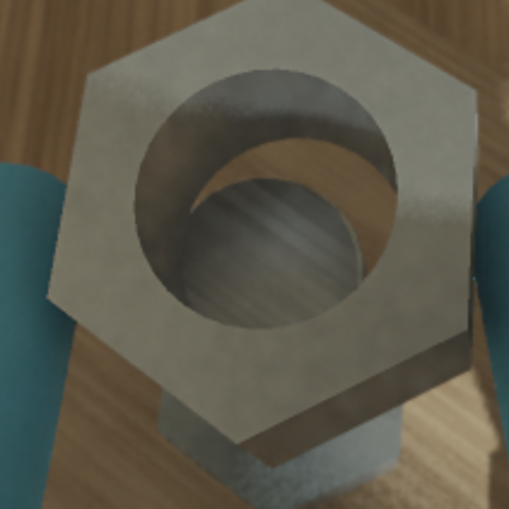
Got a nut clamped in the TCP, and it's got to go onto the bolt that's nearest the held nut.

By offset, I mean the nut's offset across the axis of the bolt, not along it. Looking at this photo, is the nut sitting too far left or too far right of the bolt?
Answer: It's sitting too far right.

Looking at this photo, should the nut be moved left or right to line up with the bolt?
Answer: It should be moved left.

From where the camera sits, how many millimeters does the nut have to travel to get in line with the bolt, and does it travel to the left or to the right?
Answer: 3.2 mm, to the left

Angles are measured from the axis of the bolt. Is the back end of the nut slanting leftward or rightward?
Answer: It slants leftward.
